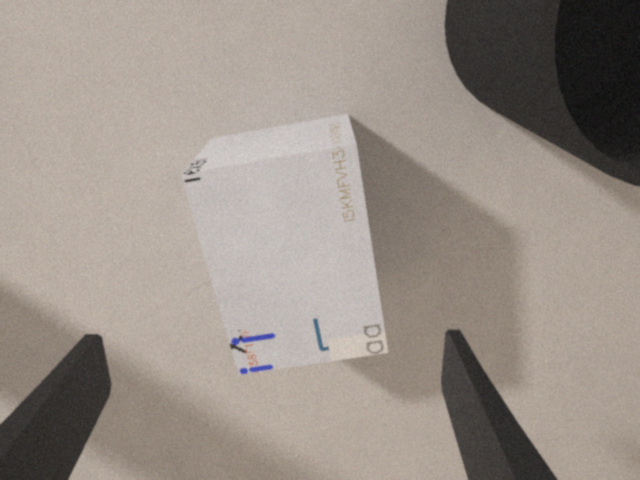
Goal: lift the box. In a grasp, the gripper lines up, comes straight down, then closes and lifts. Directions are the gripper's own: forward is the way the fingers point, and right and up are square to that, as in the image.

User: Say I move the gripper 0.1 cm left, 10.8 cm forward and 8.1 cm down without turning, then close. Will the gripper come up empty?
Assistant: Yes

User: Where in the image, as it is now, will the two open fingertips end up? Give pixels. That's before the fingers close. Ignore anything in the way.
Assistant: [222, 367] and [375, 365]

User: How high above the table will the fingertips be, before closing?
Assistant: 3.3 cm
